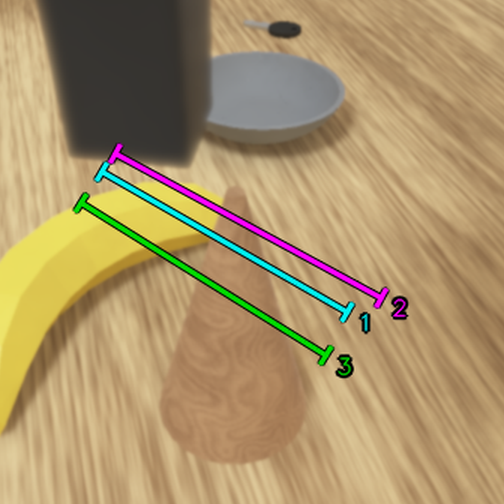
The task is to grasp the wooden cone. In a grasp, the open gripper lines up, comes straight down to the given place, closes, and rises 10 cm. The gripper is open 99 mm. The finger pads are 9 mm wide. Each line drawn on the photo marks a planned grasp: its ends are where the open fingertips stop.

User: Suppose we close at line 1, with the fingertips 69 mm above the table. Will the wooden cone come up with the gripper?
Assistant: Yes
